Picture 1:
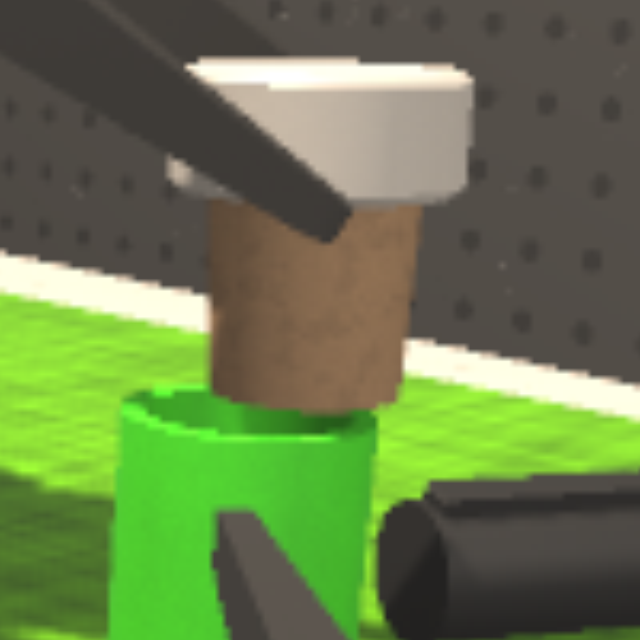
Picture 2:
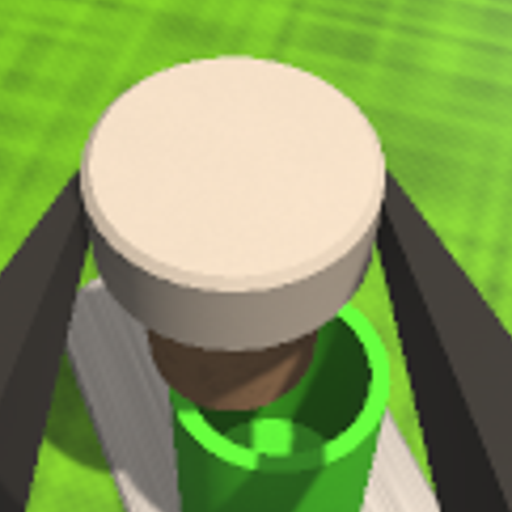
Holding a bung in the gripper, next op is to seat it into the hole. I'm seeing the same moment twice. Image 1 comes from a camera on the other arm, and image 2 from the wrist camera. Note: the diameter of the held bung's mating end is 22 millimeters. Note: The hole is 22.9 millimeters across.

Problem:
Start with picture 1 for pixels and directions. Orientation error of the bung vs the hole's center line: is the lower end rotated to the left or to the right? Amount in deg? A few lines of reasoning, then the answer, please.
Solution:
Lower end at [303, 391]
30 mm back along its center line: [320, 108]
If it were straight, that would be at [326, 109]
The difference has a component of 6.4 px to the left
At about 9.7 px/mm, that's 6.4 / 9.7 = 0.7 mm
Its top leans asin(0.7 / 30) = 1° that way, so its lower end points to the right
So: Right, 1°

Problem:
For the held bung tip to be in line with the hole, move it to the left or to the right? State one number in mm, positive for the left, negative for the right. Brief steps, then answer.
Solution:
Lower end at [303, 391], hole at [248, 411]
Gap along the axis ≈ 1.7 mm
Pushed straight in, it lands at [301, 406]
Its miss has a component of 52.6 px to the right
Scale that way ≈ 9.34 px/mm
Offset = 52.6 / 9.34 = 5.6 mm
So: 5.6

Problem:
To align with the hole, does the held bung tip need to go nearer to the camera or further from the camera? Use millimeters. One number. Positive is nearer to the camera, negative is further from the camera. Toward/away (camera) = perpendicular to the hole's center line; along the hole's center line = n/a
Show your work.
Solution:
Picture 1: lower end at [303, 391], hole at [248, 411]
Picture 2: lower end at [232, 337], hole at [279, 372]
Let g be the gap along the axis, d the offset away from picture 1's camera, and s the offset to the right in picture 1
s ≈ 5.6 mm
In picture 1 it looks 2.6 mm out along the axis: 0.98 g + 0.22 d = 2.6
In picture 2 it looks -6.1 mm across the axis (right is positive): -0.92 d - 0.39 s = -6.1
Solving: g = 1.7 mm, d = 4.3 mm
So: 4.3

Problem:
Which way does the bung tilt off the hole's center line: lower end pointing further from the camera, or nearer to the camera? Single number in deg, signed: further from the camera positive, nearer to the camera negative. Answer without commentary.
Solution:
0

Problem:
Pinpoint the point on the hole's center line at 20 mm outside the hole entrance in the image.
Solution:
[262, 224]

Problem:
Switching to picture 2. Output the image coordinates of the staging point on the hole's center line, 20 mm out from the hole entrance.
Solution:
[285, 277]

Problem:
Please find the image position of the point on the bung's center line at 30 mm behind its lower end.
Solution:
[232, 184]

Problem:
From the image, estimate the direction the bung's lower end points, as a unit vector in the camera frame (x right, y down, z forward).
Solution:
[0.00, 0.62, 0.78]

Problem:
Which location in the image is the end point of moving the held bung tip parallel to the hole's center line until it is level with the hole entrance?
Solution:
[232, 344]
